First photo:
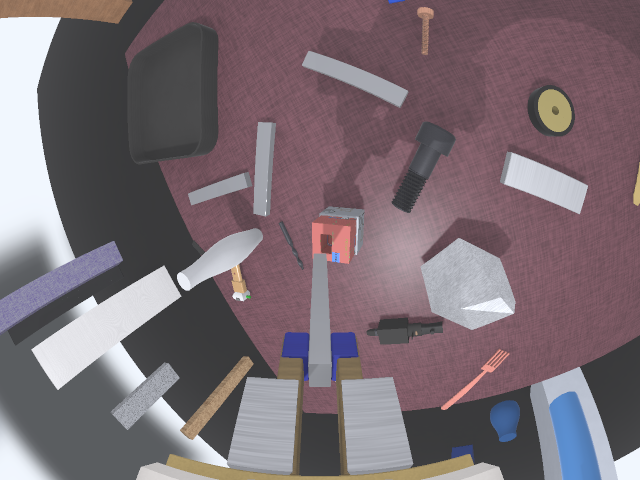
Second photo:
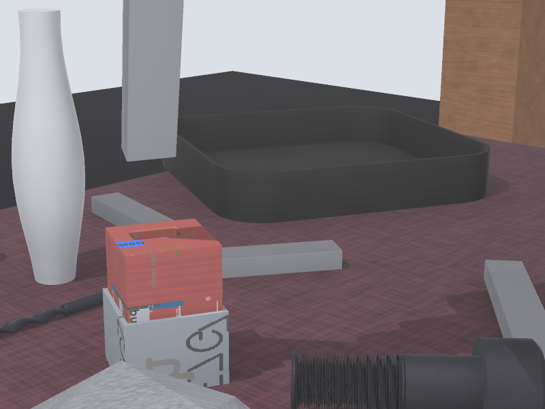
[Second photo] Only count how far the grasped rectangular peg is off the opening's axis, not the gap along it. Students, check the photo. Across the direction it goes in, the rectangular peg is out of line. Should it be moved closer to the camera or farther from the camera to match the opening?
Farther
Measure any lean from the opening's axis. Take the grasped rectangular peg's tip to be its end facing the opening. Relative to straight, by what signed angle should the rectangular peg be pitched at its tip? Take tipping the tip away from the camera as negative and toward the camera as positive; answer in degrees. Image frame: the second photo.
+20°
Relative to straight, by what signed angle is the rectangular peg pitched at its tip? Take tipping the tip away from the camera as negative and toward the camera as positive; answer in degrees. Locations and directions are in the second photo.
-20°
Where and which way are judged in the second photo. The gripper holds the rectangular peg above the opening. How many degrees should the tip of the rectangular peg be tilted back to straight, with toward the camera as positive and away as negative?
+20°
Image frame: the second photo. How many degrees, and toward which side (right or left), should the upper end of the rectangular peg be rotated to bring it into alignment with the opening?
3° to the left
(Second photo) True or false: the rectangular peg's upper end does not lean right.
false
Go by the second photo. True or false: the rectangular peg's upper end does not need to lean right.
true
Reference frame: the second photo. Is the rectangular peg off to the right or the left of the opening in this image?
The left
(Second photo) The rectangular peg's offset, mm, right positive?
-1.4 mm
